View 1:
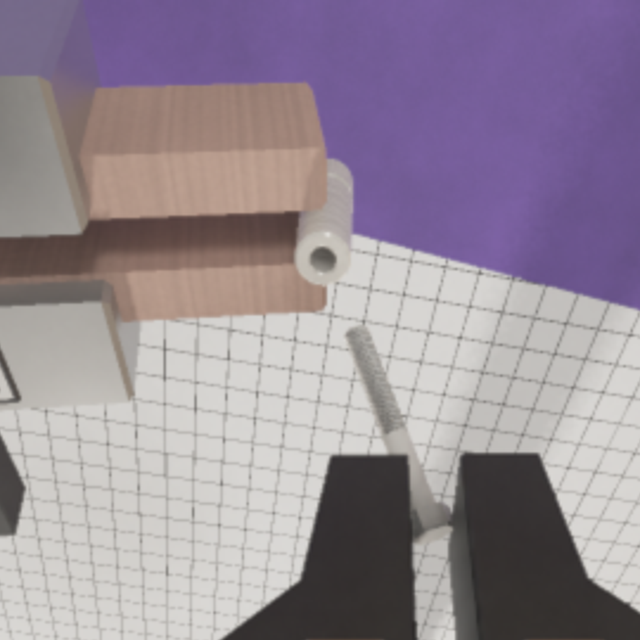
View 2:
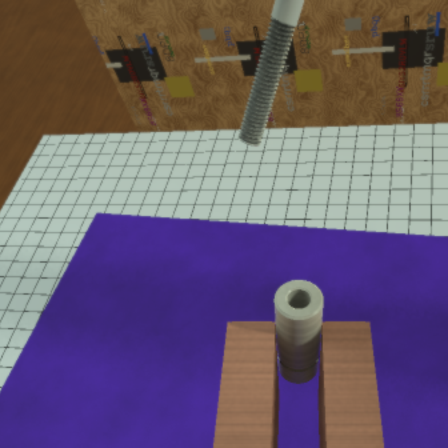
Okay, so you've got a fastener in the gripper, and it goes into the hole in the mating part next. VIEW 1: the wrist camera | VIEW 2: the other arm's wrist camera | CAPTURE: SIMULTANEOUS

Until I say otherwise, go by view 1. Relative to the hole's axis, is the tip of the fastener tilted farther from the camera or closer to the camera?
closer
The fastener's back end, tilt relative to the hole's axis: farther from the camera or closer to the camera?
farther
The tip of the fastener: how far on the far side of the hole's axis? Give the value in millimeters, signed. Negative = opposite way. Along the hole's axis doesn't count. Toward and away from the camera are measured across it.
-6.4
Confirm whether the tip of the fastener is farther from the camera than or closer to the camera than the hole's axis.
closer
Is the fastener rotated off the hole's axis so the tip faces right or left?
left
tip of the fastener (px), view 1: (355, 332)
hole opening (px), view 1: (322, 260)
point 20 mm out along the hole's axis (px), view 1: (316, 345)
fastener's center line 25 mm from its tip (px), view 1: (432, 531)
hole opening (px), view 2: (298, 298)
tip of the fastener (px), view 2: (249, 141)
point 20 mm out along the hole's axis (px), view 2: (299, 207)
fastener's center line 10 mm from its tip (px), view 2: (273, 55)
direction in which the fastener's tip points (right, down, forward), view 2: [-0.33, 0.75, 0.58]
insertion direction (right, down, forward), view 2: [0.00, 0.52, 0.85]
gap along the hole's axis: 26.3 mm
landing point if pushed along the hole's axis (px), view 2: (261, 274)
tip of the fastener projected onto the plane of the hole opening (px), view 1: (358, 217)
